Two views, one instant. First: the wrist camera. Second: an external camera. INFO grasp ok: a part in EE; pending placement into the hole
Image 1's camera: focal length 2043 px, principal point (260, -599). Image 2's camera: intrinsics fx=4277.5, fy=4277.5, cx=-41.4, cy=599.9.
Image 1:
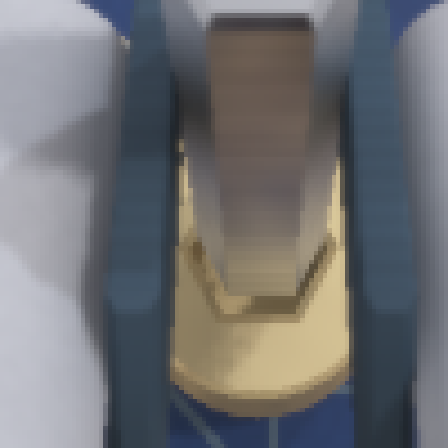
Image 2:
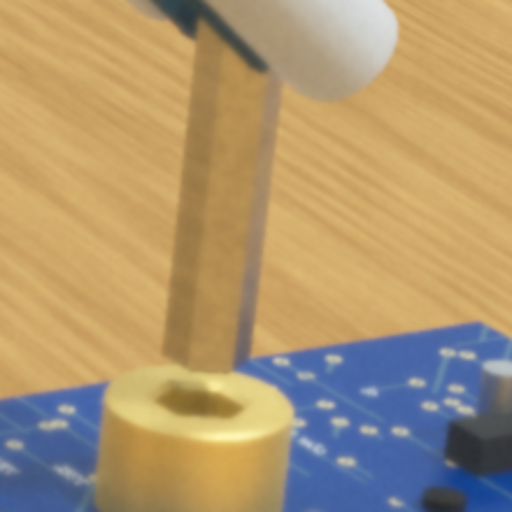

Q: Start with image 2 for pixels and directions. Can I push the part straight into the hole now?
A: Yes. It's lined up and straight, so slide it straight in.
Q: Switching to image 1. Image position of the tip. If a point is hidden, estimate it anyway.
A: (261, 235)
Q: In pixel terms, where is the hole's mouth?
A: (258, 247)
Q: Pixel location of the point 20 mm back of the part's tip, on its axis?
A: (261, 161)
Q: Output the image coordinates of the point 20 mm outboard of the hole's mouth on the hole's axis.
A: (258, 178)
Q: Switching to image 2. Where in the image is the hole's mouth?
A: (199, 399)
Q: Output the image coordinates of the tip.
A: (205, 361)
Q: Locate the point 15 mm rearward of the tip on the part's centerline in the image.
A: (224, 195)
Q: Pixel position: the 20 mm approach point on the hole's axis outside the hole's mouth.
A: (224, 179)
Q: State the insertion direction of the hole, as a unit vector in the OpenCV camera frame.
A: [-0.08, 0.91, 0.41]
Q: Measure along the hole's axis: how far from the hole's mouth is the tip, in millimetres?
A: 4 mm
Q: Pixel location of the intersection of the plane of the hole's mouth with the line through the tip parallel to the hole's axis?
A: (201, 399)
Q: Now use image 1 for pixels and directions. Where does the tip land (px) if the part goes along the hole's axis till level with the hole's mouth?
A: (261, 246)
